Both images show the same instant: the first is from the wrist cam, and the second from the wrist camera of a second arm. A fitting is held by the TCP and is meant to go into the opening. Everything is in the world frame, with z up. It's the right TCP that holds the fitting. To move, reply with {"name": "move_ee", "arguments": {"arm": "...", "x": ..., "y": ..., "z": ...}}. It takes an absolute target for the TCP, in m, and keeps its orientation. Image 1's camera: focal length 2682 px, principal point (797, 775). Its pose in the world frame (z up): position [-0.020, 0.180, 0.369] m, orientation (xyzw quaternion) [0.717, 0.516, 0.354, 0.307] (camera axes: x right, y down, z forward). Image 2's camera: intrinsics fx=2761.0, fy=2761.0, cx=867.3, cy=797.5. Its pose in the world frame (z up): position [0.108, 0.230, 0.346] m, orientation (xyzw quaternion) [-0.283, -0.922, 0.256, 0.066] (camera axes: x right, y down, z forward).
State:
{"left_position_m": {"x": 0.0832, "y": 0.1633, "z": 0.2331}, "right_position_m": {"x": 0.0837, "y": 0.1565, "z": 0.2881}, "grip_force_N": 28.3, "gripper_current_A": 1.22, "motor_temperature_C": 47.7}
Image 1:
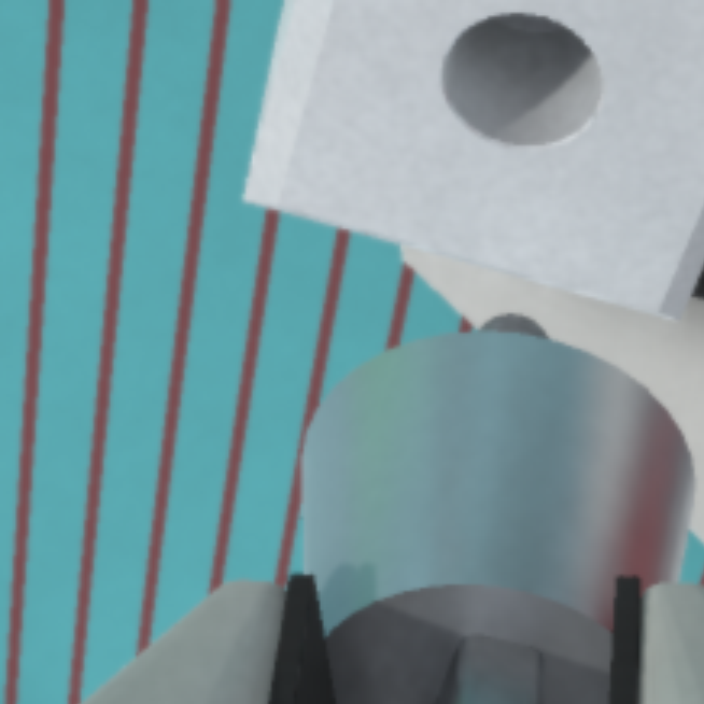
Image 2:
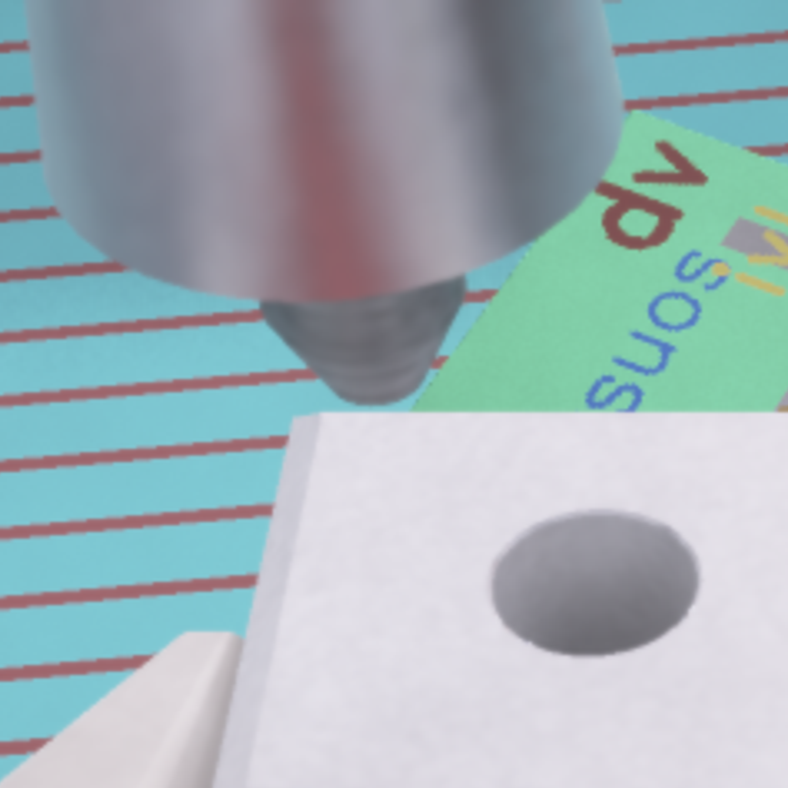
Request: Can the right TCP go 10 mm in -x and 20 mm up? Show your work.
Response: Now at {"x": 0.0837, "y": 0.1565, "z": 0.2881}
Move by {"x": -0.0100, "y": 0.0000, "z": 0.0200}
x: 0.0837 - 0.0100 = 0.0737
y: 0.1565 + 0.0000 = 0.1565
z: 0.2881 + 0.0200 = 0.3081
Final answer: {"name": "move_ee", "arguments": {"arm": "right", "x": 0.0737, "y": 0.1565, "z": 0.3081}}

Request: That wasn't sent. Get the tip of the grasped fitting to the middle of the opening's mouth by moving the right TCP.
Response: {"name": "move_ee", "arguments": {"arm": "right", "x": 0.0780, "y": 0.1608, "z": 0.2746}}
